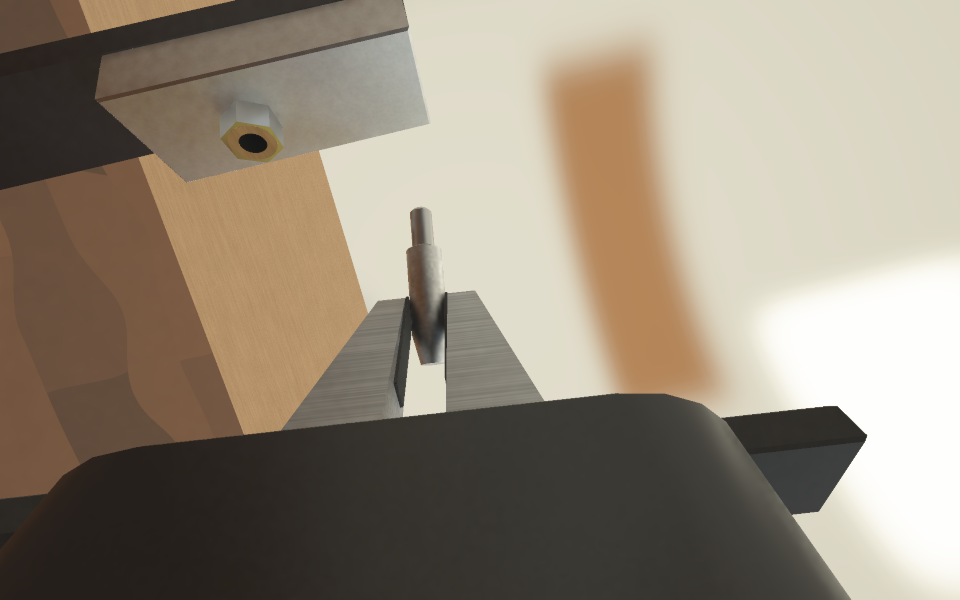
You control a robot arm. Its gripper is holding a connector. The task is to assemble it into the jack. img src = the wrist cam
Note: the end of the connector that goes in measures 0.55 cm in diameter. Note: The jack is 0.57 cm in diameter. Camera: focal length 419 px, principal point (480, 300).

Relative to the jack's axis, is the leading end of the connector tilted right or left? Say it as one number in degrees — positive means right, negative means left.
5
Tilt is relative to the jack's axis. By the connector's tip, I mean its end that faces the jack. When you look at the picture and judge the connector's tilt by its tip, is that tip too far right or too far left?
The tip is too far right.
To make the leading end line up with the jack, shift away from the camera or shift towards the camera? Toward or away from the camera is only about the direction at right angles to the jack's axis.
towards
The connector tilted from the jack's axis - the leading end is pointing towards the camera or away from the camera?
towards
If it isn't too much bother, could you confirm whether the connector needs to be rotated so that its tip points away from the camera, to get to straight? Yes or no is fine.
Yes
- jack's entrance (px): (253, 143)
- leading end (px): (420, 210)
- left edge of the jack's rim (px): (239, 143)
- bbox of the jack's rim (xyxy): [238, 133, 267, 152]
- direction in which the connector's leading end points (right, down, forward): [-0.11, -0.97, 0.23]
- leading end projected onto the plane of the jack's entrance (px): (410, 166)
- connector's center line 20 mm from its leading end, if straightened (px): (436, 278)
